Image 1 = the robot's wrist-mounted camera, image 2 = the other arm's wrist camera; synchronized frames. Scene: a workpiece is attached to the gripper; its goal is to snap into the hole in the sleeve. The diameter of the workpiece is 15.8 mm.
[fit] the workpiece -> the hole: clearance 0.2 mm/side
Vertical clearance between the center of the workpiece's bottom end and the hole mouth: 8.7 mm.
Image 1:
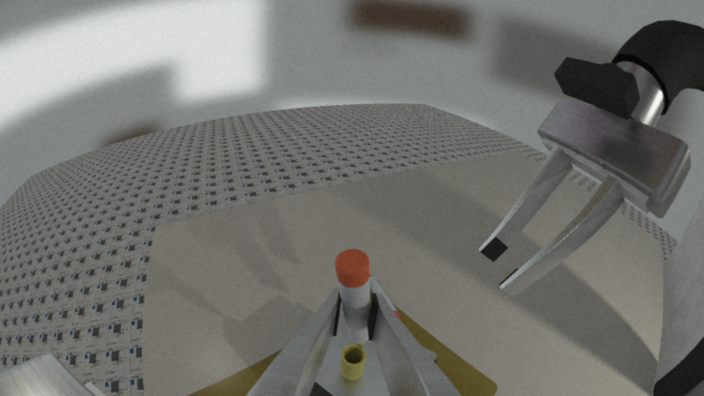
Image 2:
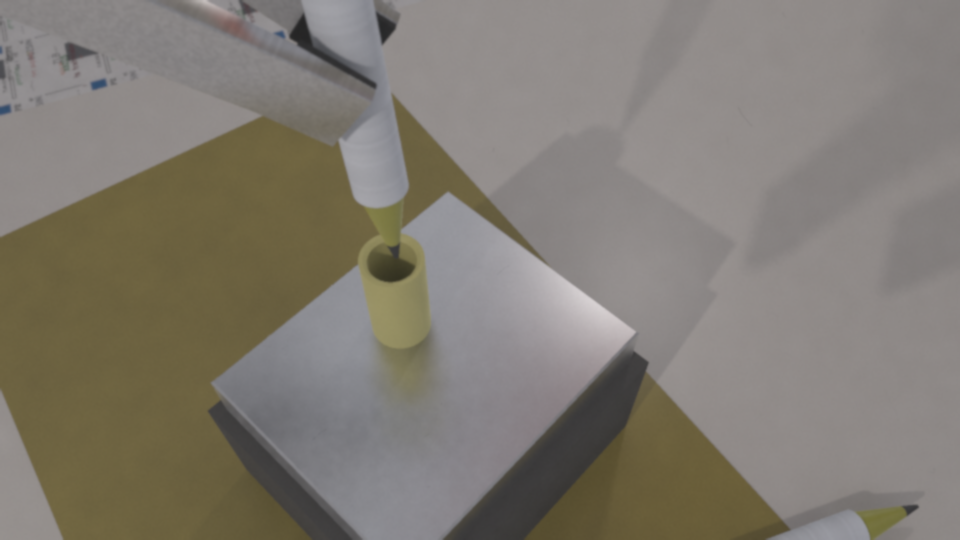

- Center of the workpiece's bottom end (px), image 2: (396, 256)
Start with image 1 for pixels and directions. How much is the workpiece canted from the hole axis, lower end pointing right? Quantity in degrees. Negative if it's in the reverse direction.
5.6
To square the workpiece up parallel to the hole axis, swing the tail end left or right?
Right
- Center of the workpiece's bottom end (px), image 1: (360, 347)
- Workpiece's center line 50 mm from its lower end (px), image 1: (357, 321)
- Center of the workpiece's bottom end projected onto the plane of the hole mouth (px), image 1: (359, 351)
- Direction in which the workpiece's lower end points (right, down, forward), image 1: [0.05, 0.79, 0.60]
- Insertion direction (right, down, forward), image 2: [0.00, 0.56, 0.83]
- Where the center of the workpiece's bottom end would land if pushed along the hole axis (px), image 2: (398, 272)
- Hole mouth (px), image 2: (391, 259)
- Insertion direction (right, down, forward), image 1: [-0.06, 0.84, 0.53]
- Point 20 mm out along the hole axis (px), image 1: (355, 344)
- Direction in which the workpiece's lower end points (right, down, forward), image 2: [0.08, 0.65, 0.76]
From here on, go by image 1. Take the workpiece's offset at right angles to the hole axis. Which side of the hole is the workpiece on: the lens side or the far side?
the far side
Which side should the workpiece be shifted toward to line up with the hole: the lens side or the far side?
the lens side
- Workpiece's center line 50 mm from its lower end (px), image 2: (367, 128)
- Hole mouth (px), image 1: (353, 354)
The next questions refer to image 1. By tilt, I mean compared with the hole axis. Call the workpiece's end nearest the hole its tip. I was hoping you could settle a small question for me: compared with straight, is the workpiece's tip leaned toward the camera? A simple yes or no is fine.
No
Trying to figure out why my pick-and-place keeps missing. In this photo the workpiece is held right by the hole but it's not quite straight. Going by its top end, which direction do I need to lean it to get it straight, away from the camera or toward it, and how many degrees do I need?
Away from the camera, 5.9°
